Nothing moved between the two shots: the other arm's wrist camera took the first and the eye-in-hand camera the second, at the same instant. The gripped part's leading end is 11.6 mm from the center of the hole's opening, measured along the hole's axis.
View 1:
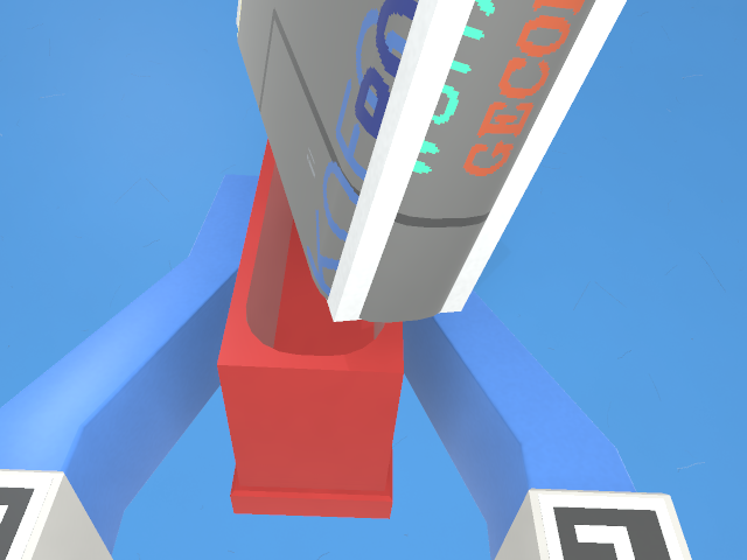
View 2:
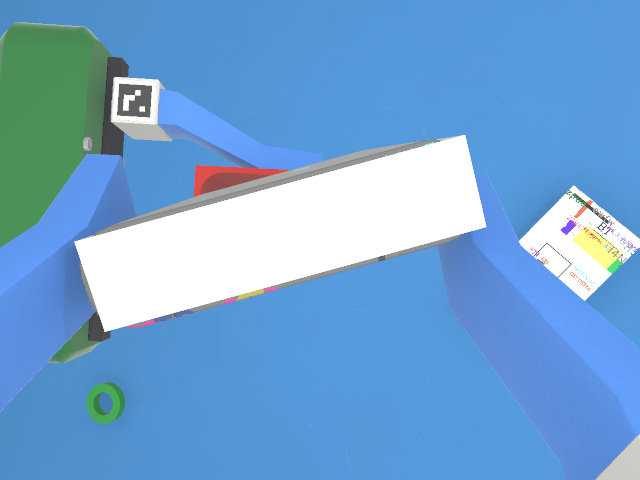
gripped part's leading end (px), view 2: (290, 199)

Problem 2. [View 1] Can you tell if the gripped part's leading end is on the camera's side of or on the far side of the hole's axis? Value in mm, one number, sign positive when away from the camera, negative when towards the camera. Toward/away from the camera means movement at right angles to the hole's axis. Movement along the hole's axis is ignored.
-3.9
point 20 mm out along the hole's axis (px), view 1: (330, 81)
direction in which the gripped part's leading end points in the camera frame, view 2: [-0.04, -0.13, 0.99]

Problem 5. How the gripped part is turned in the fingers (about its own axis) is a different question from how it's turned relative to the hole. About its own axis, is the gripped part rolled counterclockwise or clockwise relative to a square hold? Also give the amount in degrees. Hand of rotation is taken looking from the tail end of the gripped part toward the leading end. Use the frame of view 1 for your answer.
18° counterclockwise

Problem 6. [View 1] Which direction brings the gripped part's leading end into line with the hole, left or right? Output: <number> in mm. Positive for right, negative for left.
0.2
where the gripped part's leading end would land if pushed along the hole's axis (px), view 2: (290, 202)
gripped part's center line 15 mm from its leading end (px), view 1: (348, 55)

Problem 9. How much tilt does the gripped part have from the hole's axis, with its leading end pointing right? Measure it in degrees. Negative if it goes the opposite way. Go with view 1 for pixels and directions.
-11

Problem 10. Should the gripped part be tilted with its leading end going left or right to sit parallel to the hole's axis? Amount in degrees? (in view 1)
11° right
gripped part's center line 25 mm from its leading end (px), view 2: (288, 205)

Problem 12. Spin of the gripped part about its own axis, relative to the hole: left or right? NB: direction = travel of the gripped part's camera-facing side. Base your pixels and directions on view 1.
right
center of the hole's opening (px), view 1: (328, 184)
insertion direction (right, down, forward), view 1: [-0.07, 0.70, 0.71]
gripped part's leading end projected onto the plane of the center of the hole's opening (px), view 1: (327, 198)
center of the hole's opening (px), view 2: (301, 203)
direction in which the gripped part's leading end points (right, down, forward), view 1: [-0.25, 0.69, 0.68]
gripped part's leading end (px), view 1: (328, 141)

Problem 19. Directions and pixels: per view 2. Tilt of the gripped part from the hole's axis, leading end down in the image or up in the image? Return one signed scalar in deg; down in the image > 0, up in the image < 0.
-11

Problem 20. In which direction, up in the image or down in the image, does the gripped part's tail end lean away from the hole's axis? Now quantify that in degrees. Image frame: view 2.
11° down
